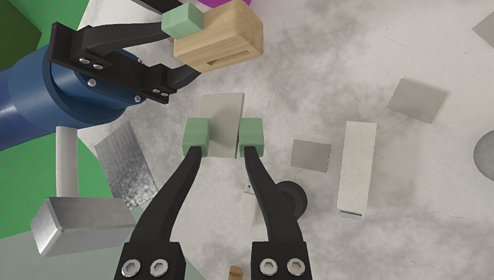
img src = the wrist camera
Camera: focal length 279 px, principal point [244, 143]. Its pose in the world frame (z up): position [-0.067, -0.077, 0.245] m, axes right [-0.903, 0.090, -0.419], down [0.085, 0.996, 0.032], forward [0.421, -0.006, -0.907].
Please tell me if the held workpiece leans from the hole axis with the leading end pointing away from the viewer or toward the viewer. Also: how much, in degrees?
2° toward
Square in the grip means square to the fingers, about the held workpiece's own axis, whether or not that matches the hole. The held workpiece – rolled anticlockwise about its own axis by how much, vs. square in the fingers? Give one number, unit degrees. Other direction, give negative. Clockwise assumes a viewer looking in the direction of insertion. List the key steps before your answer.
Across its leading end, its midline runs from [203, 95] to [243, 92]
Square in the fingers, that would run from [199, 91] to [246, 97]
So it's rolled about 29° anticlockwise
Answer: 29
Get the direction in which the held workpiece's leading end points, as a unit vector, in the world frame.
[-0.13, -0.96, -0.23]
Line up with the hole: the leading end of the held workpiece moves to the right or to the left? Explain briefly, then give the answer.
Leading end at [223, 94], hole at [227, 58]
Gap along the axis ≈ 21.9 mm
Pushed straight in, it lands at [223, 54]
Its miss has a component of 4.3 px to the left
Scale that way ≈ 1.91 px/mm
Offset = 4.3 / 1.91 = 2.3 mm
Answer: Right
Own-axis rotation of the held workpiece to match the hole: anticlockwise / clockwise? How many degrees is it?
3° anticlockwise
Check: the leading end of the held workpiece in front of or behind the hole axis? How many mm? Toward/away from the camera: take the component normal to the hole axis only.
4.2 mm in front
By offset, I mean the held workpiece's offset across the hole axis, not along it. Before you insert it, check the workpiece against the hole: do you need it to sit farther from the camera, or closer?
Farther
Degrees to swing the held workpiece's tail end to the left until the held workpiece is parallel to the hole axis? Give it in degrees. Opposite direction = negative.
-7
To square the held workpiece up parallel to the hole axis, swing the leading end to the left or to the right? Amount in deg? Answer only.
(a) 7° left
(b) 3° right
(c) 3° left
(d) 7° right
a
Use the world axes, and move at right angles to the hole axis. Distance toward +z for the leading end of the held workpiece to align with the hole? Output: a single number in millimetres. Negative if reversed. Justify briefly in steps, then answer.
Move to the right ≈ 2.2 mm, along [-0.87, 0.10, -0.48]
Move away from the viewer ≈ 4.2 mm, along [0.49, 0.18, -0.85]
z: 2.2 × -0.48 + 4.2 × -0.85 = -4.6 mm
Answer: -4.6
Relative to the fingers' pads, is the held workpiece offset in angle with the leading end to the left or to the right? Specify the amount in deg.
7° right
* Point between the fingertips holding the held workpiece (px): [224, 124]
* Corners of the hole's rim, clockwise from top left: [206, 62], [246, 49], [251, 53], [210, 65]
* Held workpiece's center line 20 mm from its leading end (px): [217, 133]
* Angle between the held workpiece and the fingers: 36°
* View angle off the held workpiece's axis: 71°
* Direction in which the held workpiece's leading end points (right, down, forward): [0.12, -0.98, 0.16]
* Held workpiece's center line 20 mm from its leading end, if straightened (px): [222, 133]
